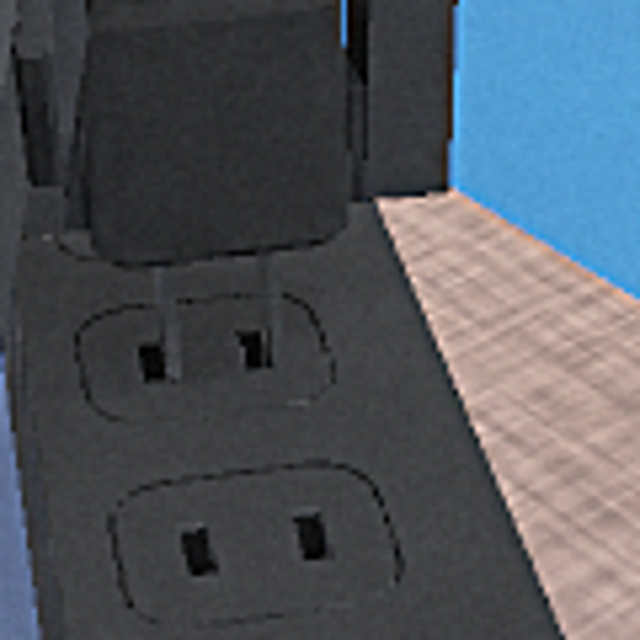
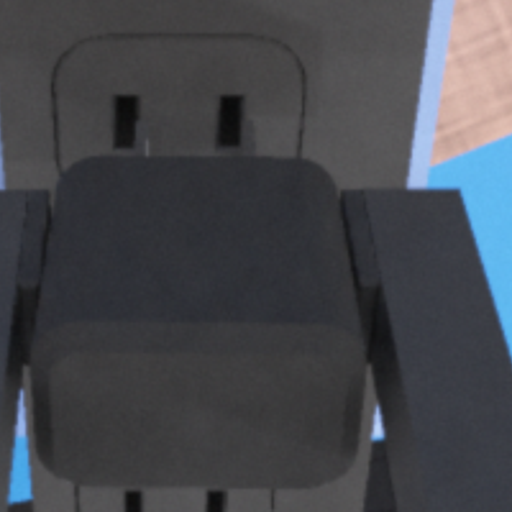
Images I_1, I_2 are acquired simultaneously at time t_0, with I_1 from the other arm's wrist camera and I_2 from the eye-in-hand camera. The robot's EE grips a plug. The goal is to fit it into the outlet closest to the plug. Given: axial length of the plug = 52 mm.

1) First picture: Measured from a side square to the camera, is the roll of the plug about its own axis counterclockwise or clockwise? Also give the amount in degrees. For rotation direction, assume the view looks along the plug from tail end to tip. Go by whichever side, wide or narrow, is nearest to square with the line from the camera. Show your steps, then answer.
Across its tip, its midline runs from (165, 368) to (279, 353)
Square to the camera, that would run from (164, 364) to (280, 357)
So it's rolled about 8° counterclockwise
=> Counterclockwise, 8 deg

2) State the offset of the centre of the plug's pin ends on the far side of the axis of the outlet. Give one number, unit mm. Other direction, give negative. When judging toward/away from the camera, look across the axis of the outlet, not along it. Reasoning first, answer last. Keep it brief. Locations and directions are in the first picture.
The first picture: tip at (222, 361), outlet at (203, 355)
The second picture: tip at (194, 141), outlet at (178, 123)
Let g be the gap along the axis, d the offset away from the first picture's camera, and s the offset to the right in the first picture
s ≈ 2.3 mm
In the first picture it looks -0.7 mm out along the axis: 0.81 g + 0.59 d = -0.7
In the second picture it looks 2.2 mm out along the axis: 0.54 g - 0.83 d + 0.15 s = 2.2
Solving: g = 0.5 mm, d = -1.9 mm
=> -1.9
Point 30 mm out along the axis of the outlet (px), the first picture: (199, 145)
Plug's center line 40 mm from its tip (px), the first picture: (207, 65)
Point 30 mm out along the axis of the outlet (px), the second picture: (182, 279)
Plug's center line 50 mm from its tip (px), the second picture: (197, 409)
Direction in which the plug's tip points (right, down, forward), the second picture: [0.02, -0.56, 0.83]
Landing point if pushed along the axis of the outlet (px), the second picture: (194, 139)
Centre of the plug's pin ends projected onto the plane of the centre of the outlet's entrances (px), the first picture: (222, 364)
